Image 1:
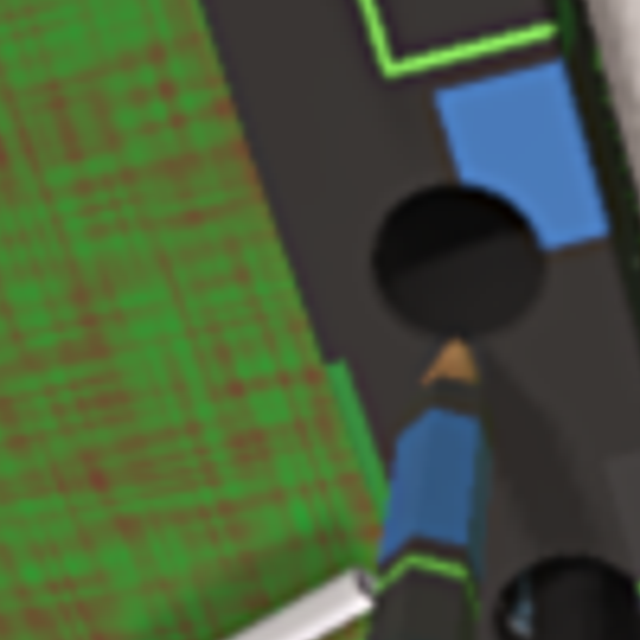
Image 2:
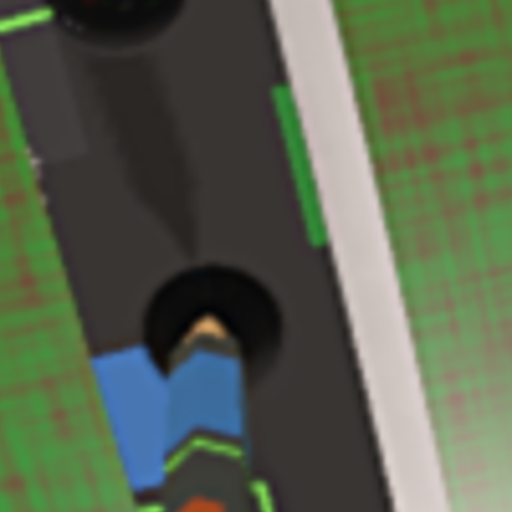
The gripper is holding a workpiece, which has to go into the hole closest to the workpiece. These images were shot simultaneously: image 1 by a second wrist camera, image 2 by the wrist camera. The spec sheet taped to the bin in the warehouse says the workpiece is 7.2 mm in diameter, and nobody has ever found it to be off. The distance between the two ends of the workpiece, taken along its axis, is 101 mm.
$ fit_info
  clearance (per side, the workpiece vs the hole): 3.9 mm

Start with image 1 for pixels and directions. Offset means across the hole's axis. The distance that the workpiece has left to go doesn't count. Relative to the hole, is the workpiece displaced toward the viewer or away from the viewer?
Away from the viewer

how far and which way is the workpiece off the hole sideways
1 mm right
